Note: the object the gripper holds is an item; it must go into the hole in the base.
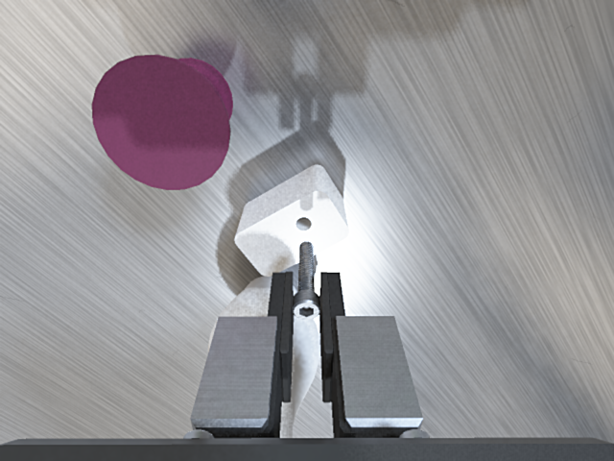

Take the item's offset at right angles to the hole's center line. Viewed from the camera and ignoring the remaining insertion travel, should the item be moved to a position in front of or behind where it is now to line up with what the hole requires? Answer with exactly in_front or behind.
in_front

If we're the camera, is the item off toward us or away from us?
away from us

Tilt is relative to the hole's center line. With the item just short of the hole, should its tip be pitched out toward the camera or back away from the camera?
Back away from the camera

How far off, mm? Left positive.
-1.0 mm
